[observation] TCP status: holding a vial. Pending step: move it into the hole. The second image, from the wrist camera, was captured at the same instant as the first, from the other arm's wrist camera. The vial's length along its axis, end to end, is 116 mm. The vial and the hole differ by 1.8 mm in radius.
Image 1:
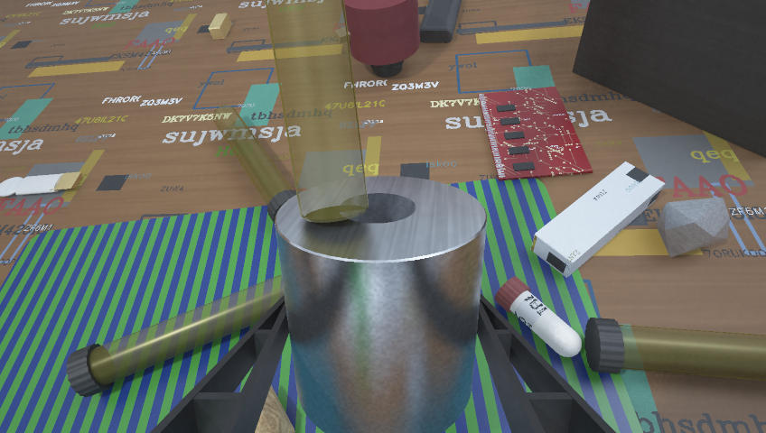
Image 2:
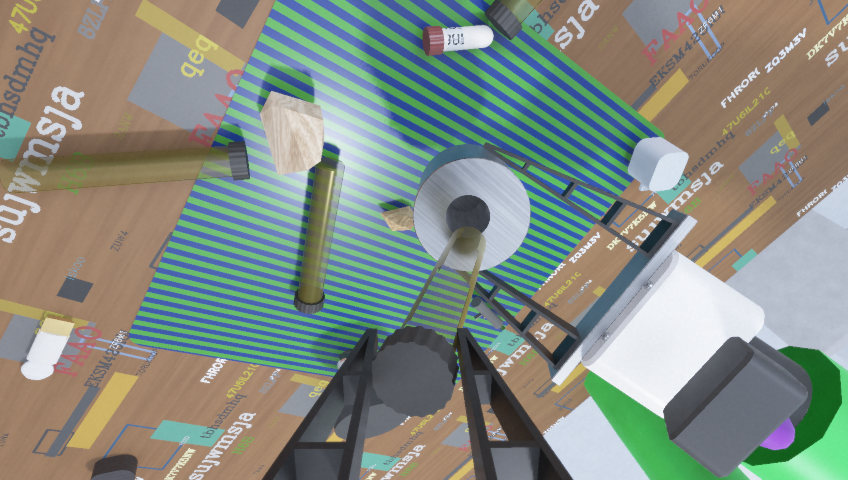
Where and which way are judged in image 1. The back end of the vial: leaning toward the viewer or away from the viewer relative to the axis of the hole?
Away
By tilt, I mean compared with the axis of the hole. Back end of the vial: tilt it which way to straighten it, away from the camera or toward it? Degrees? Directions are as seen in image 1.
Toward the camera, 8.7°
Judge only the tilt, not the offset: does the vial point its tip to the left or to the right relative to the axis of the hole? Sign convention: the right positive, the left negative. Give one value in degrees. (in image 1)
+4.5
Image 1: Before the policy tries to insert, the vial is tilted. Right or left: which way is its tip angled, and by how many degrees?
Right, 4.5 degrees
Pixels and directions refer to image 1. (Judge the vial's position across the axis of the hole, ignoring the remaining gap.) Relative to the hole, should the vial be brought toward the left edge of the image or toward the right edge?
It should be brought toward the right edge.
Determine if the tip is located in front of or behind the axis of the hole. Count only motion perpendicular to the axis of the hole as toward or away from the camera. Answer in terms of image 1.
In front
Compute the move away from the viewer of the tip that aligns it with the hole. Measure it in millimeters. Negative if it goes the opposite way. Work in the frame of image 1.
+6.4
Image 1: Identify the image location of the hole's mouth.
x=377, y=207
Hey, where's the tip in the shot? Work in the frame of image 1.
x=335, y=213
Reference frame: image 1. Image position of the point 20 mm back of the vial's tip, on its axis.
x=323, y=133
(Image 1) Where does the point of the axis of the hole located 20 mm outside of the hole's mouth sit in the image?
x=375, y=133
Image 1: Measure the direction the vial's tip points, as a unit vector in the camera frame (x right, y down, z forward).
[0.11, 0.96, 0.27]
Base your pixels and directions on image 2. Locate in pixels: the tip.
x=468, y=243
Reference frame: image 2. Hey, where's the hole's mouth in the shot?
x=467, y=216
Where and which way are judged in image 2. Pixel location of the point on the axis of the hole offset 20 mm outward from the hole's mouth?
x=470, y=228
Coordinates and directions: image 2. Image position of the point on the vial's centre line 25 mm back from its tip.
x=460, y=260
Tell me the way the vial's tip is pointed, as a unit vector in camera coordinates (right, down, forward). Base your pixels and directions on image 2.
[0.21, -0.29, 0.93]
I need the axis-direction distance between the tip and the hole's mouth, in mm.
1.5
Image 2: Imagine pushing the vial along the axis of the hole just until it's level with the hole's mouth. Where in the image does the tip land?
x=467, y=242
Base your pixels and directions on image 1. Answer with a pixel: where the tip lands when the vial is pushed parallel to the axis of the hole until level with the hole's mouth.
x=335, y=218
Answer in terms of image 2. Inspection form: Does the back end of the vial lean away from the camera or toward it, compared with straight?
The back end leans 2.0° toward the camera.
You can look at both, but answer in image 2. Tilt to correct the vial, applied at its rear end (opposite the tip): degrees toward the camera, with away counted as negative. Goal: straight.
-2.0°
